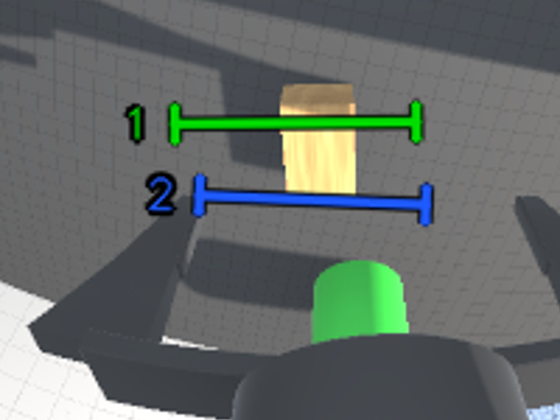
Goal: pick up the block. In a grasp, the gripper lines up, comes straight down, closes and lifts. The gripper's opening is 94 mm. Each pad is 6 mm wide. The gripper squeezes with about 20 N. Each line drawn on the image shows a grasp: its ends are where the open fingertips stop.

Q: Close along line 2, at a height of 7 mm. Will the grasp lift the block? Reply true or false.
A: false
